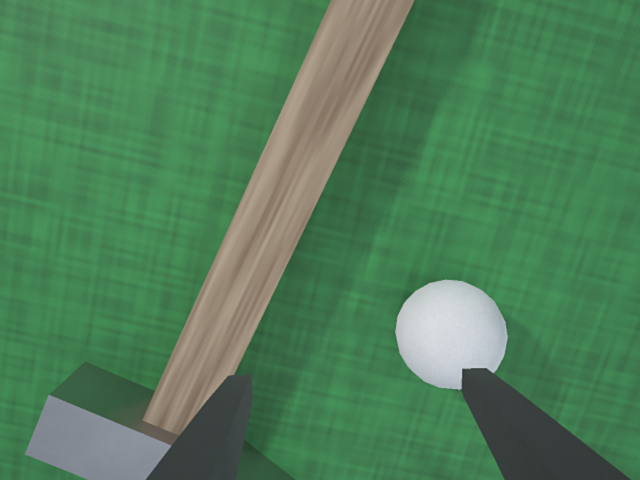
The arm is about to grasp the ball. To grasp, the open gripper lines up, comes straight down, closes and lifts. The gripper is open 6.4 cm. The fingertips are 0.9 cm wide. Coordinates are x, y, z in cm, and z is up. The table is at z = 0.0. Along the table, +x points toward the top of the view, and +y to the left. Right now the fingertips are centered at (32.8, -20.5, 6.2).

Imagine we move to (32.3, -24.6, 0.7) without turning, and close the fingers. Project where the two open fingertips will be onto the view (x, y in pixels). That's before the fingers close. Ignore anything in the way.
(368, 330) and (519, 326)

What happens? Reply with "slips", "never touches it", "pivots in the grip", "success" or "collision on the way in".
success

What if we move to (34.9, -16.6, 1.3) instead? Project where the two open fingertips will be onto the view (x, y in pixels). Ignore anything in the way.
(169, 276) and (329, 271)

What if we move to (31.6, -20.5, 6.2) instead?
(253, 421) and (459, 415)

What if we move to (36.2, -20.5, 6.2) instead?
(248, 277) and (468, 271)

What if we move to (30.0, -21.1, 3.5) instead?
(280, 417) and (451, 412)

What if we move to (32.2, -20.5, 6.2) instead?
(252, 402) and (460, 396)

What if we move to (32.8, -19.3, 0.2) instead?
(245, 315) and (392, 311)
